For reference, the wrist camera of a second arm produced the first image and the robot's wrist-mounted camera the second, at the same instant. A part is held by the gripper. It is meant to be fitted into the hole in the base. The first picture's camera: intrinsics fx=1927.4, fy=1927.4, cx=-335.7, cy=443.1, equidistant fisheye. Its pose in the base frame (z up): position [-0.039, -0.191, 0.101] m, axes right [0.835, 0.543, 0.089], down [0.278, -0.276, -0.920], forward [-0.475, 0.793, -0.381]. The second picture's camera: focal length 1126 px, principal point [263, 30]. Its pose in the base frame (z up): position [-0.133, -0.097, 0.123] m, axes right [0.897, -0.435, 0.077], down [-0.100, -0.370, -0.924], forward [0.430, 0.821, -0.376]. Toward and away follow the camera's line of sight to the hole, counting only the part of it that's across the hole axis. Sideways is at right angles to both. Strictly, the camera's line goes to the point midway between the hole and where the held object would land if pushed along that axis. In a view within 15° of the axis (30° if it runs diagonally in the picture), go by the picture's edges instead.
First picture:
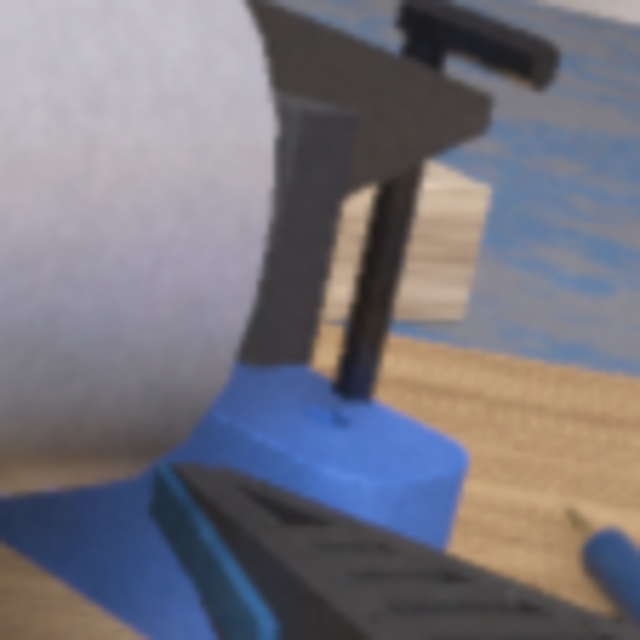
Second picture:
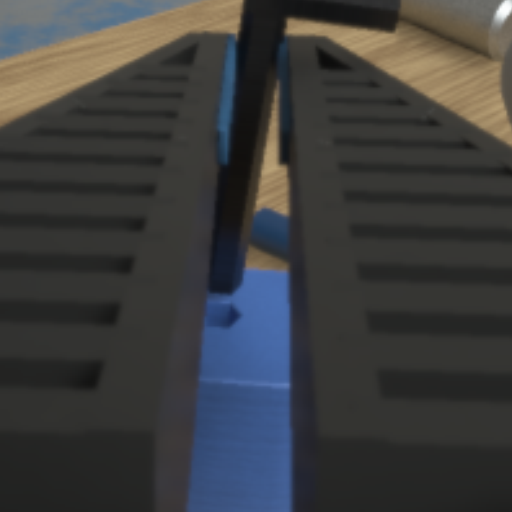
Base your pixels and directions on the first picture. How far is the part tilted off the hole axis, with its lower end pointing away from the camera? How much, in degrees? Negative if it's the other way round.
6
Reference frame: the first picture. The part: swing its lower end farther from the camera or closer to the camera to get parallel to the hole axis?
closer
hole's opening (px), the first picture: [328, 416]
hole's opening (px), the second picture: [217, 313]
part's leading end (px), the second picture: [221, 284]
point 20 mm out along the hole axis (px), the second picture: [227, 185]
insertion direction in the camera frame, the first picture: [-0.09, 0.92, 0.38]
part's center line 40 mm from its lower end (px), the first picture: [423, 61]
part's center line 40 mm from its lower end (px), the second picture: [262, 28]
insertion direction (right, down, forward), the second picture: [-0.08, 0.92, 0.38]
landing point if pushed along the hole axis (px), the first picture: [348, 414]
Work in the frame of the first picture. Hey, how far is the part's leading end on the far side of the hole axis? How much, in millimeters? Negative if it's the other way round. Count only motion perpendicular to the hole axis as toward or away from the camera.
2.7
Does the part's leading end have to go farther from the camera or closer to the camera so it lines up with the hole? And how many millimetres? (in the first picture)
closer, 2.7 mm
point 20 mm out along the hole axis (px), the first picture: [363, 249]
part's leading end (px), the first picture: [352, 395]
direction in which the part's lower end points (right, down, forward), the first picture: [-0.06, 0.88, 0.47]
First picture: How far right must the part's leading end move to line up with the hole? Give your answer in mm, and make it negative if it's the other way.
-2.2
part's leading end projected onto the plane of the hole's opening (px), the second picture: [219, 298]
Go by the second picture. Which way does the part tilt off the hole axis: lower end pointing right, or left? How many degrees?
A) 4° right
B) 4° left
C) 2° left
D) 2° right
B
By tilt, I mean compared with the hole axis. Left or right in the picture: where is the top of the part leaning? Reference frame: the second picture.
Right
